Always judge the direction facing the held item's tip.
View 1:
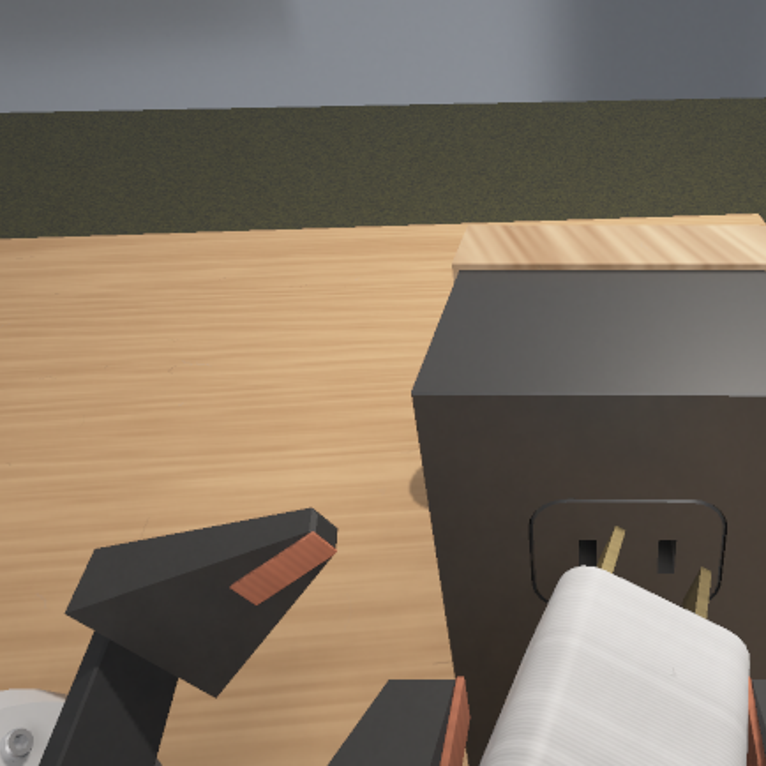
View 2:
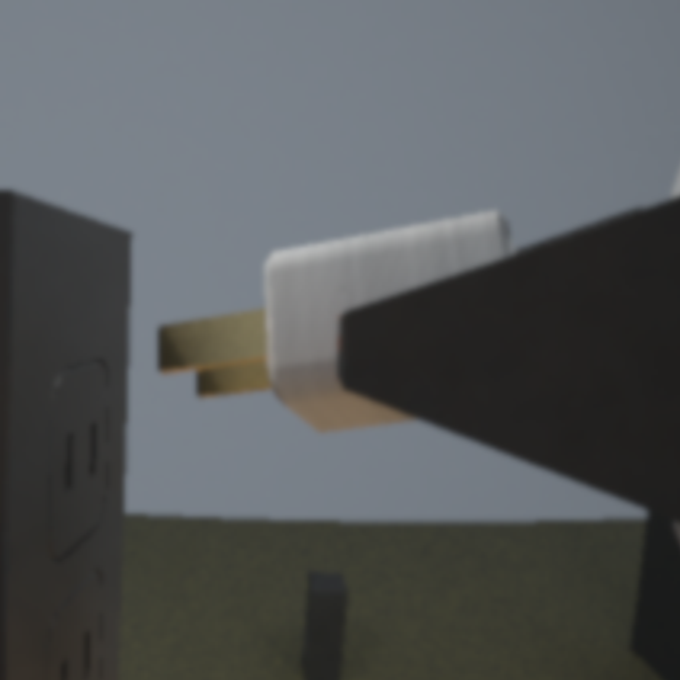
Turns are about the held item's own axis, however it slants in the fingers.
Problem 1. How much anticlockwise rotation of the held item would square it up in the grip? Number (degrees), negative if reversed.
-21.4
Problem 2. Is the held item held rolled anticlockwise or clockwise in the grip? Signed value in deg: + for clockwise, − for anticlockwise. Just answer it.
-21.4
